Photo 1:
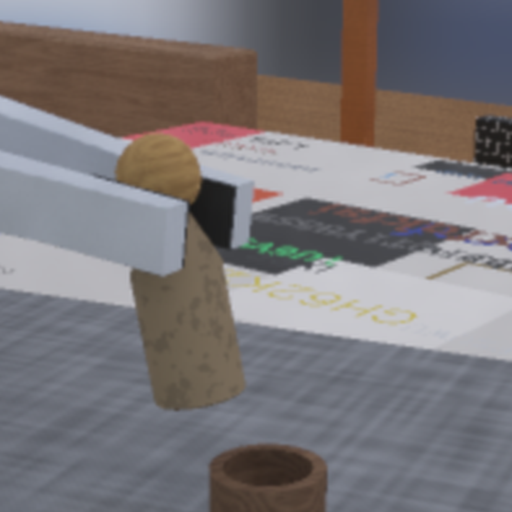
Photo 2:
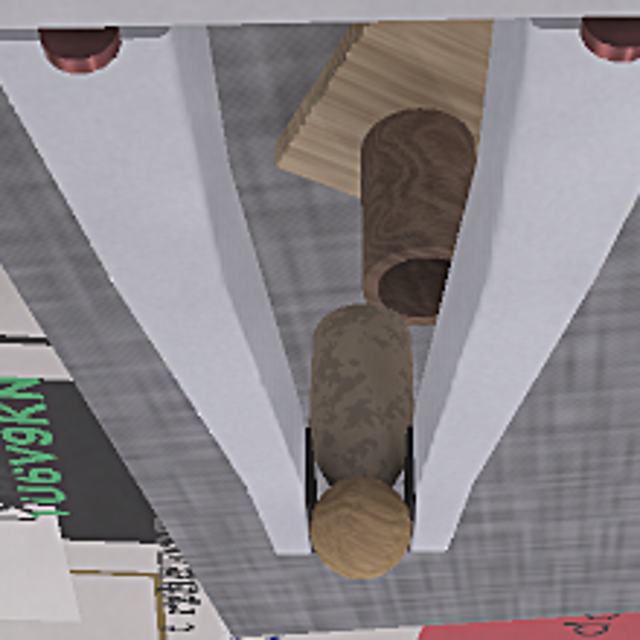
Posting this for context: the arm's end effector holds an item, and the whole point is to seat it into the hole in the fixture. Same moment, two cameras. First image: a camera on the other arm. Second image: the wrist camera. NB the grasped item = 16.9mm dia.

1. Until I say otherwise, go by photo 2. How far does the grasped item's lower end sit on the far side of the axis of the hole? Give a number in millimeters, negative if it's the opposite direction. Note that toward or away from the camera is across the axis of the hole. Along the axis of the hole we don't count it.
-7.8
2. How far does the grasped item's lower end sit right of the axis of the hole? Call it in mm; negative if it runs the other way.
-11.3
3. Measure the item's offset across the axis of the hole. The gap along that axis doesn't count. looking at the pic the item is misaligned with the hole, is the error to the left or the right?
to the left
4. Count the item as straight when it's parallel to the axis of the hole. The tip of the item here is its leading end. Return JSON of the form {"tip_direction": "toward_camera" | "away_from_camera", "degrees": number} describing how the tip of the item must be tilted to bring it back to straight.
{"tip_direction": "toward_camera", "degrees": 11}
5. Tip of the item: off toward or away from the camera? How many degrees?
Away, 11°
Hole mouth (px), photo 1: (268, 467)
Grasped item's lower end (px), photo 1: (200, 396)
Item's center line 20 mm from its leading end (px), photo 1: (180, 291)
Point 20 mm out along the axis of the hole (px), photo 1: (268, 369)
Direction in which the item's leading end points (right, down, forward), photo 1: [0.16, 0.96, 0.22]
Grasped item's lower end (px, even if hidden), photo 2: (362, 340)
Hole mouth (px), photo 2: (424, 288)
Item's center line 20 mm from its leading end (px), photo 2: (361, 424)
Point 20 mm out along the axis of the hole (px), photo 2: (428, 378)
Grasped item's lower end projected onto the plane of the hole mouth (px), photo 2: (361, 262)
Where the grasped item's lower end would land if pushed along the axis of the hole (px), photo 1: (202, 480)
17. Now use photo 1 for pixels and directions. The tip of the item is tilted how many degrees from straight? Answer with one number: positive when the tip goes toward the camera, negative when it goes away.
+5°
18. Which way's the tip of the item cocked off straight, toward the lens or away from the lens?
Toward
